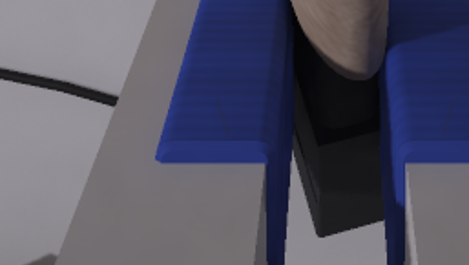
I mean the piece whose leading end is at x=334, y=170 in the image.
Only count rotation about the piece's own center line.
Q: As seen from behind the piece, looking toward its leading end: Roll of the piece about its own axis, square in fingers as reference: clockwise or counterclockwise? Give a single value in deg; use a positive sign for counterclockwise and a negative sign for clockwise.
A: 16
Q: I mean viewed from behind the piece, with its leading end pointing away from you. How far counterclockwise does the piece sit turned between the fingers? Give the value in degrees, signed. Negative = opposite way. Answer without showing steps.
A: 16
